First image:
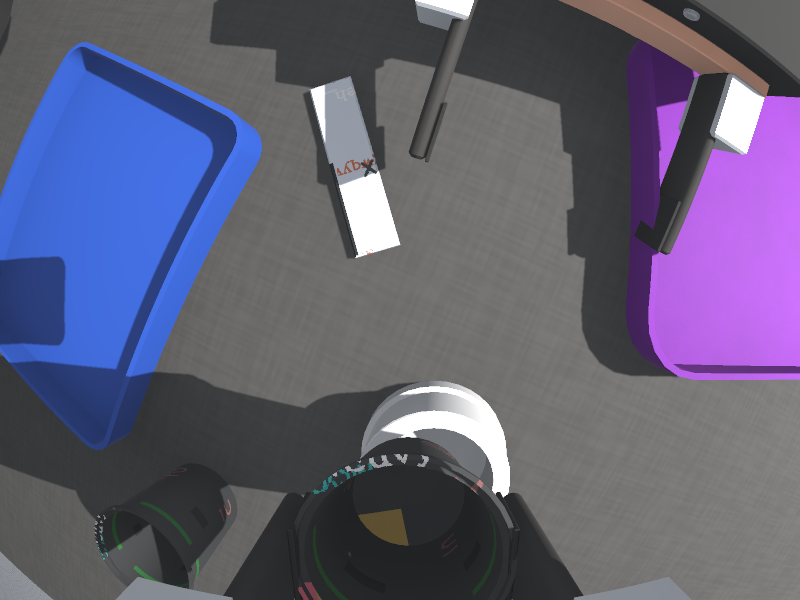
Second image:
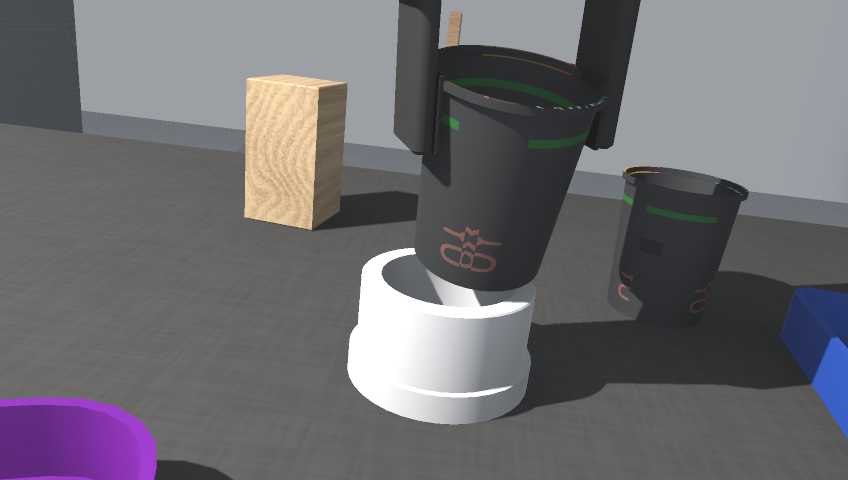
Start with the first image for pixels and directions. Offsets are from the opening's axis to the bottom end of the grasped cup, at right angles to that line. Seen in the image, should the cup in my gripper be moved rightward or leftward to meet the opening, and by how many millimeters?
Rightward, 7.5 mm

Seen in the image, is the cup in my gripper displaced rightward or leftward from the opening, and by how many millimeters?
Leftward, 7.5 mm

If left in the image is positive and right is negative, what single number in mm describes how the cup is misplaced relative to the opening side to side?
+7.5 mm

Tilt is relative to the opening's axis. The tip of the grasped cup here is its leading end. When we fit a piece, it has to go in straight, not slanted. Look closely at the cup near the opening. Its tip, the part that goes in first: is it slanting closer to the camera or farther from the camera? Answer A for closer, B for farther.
B

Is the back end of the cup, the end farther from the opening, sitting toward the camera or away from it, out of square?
Toward the camera

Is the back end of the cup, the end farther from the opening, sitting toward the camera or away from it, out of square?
Toward the camera
